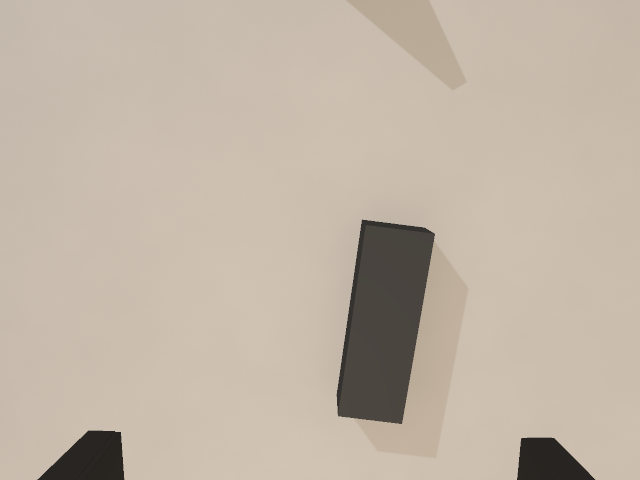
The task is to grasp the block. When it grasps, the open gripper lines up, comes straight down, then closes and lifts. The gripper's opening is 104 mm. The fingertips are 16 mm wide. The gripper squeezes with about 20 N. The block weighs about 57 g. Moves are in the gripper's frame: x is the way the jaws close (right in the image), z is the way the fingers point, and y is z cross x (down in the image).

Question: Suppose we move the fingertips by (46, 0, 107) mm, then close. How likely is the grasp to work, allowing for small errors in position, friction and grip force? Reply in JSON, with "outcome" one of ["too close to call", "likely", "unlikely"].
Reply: {"outcome": "likely"}
